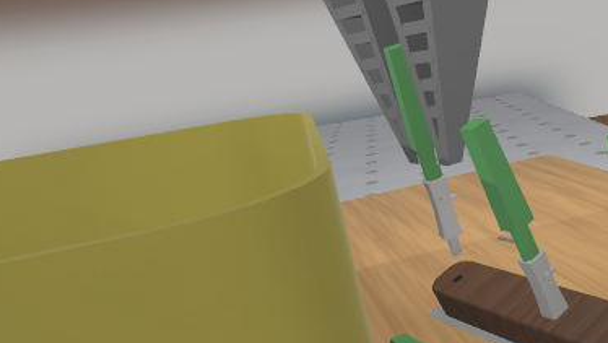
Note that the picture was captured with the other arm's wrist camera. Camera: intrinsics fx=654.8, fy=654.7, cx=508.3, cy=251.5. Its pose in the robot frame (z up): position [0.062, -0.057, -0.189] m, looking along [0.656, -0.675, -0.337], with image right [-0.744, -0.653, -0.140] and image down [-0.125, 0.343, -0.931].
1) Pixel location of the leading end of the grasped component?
[457, 255]
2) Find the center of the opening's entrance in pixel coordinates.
[457, 278]
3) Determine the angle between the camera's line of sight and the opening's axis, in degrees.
59.8°
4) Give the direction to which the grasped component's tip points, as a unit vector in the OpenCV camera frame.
[0.21, 0.84, 0.50]
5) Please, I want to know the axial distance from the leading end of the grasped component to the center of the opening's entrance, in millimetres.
9.9 mm
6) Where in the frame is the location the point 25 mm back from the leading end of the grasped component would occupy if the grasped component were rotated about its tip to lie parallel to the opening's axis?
[425, 192]
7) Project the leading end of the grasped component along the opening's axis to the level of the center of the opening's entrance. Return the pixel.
[468, 277]
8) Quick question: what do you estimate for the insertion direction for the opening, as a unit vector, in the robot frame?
[-0.04, -0.30, -0.95]
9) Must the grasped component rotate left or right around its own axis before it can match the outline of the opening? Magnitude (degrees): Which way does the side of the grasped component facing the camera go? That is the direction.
Can't tell exactly from this view: probably between 12.0° left and 58.0° right. I'd look again from closer, or from another side.
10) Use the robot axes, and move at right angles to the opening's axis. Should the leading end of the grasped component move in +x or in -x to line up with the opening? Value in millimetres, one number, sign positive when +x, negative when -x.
4.4
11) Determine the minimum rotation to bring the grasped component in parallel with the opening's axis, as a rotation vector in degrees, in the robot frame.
[-7, 6, -2]
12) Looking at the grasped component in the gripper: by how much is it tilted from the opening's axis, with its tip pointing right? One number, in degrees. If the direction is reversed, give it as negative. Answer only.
-8.9
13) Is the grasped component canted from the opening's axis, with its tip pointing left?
yes
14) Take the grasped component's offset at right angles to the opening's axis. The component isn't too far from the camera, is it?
No, it isn't.
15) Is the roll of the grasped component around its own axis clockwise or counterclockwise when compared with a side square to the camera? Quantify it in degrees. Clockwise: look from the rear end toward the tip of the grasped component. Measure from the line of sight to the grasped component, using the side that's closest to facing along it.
Can't tell exactly from this view: somewhere between 41.0° clockwise and 29.0° counterclockwise. A closer look or another angle would help.
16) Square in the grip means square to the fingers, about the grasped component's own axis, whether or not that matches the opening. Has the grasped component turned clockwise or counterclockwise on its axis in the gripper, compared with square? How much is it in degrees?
Hard to tell from this view: somewhere between 66.0° clockwise and 4.0° counterclockwise. A closer look or another angle would help.
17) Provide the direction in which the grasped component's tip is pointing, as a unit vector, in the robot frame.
[0.06, -0.19, -0.98]
